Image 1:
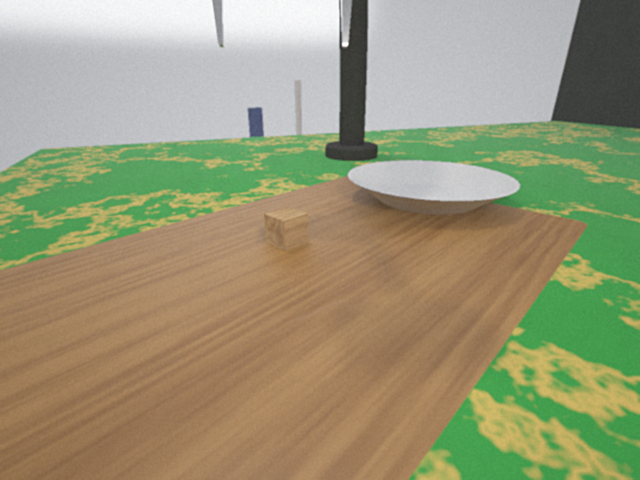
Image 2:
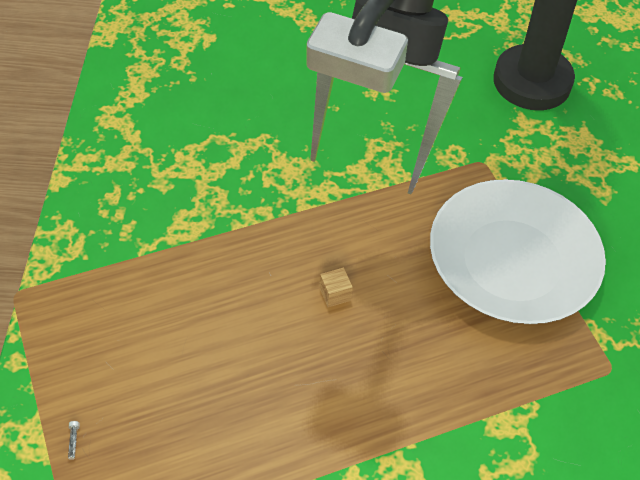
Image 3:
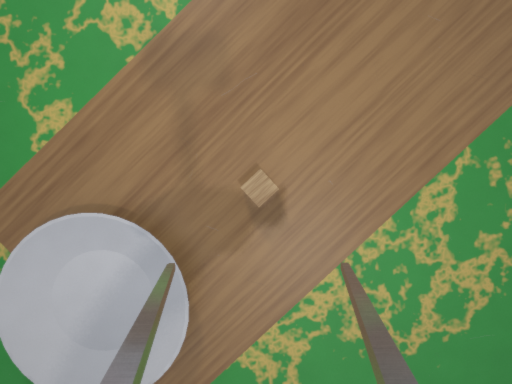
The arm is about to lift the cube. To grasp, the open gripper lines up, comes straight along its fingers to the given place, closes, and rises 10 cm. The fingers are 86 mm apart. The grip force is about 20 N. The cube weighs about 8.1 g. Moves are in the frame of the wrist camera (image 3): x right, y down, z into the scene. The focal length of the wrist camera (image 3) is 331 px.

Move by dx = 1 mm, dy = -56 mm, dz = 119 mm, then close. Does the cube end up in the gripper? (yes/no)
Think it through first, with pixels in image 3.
Open fingertips: (209, 171) and (306, 170)
Their height above the table: 17 mm
Way in: clear.
The fingers overlap it by 8 mm from their tips.
They meet a corner or a slope.
That's too steep for friction to hold.
Answer: no

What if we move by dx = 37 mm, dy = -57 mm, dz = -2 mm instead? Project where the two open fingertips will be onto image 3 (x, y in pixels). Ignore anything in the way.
(245, 155) and (413, 154)

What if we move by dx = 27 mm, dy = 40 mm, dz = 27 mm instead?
(231, 322) and (374, 322)

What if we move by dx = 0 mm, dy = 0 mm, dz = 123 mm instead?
(208, 234) and (305, 234)

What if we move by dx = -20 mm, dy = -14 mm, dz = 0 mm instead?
(137, 239) and (302, 238)
